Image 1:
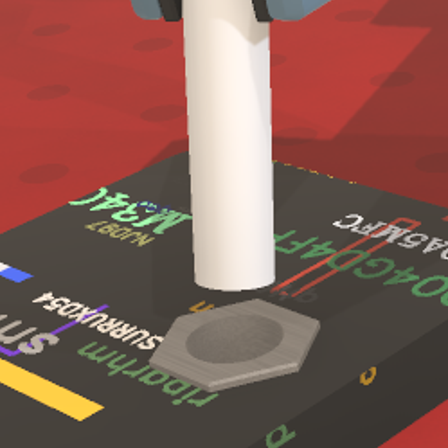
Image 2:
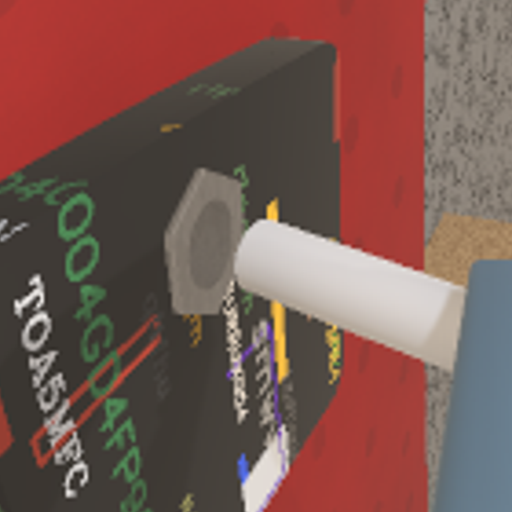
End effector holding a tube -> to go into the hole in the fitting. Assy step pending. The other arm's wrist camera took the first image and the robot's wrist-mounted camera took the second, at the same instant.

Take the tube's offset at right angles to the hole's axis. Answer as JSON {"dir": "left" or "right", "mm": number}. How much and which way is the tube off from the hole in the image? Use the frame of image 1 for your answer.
{"dir": "right", "mm": 1.4}
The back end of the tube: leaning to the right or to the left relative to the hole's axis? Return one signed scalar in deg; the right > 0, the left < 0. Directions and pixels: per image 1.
7
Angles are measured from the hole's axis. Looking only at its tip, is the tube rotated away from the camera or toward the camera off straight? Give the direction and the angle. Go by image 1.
Toward the camera, 11°
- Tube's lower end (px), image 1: (235, 279)
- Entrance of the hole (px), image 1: (234, 338)
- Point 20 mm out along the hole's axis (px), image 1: (214, 210)
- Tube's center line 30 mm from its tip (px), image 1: (227, 59)
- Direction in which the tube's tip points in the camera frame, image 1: [0.00, 0.92, 0.38]
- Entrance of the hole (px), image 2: (211, 244)
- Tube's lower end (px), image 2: (257, 254)
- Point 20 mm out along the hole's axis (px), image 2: (328, 263)
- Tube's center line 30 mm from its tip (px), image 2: (430, 319)
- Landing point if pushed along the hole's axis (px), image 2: (207, 246)
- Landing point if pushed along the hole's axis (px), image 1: (243, 335)
